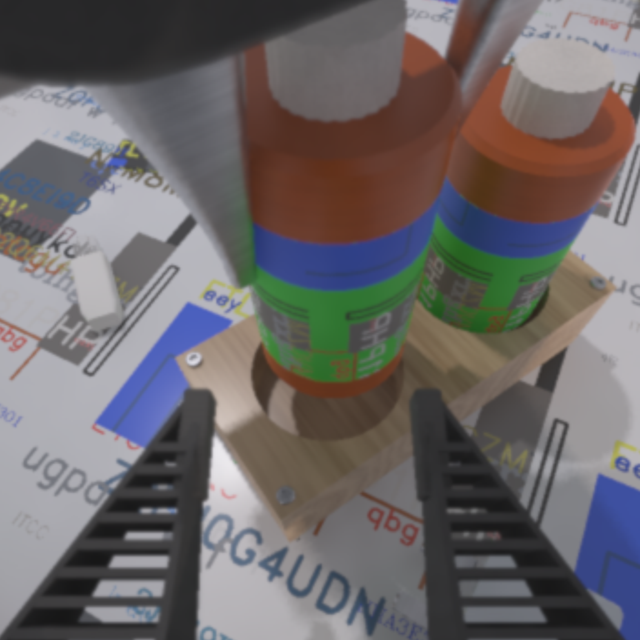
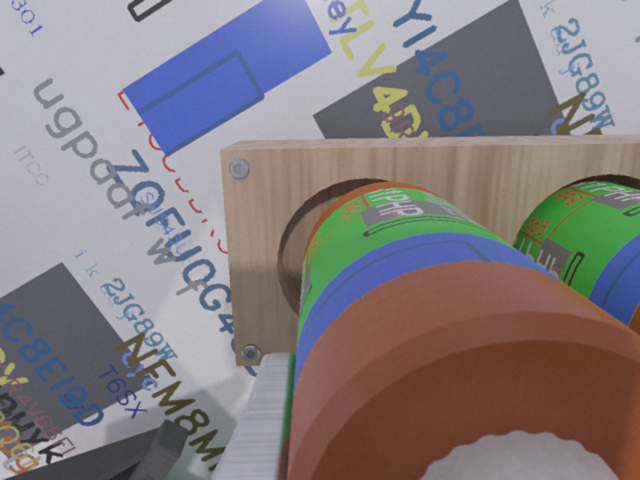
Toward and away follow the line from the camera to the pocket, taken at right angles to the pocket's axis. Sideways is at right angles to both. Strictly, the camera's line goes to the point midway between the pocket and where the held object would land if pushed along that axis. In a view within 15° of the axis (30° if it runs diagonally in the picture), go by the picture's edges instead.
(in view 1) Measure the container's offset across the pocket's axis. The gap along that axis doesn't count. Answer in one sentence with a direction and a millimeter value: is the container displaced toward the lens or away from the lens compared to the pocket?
It is displaced 6.5 mm away from the lens.
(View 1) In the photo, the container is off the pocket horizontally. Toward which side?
The right side
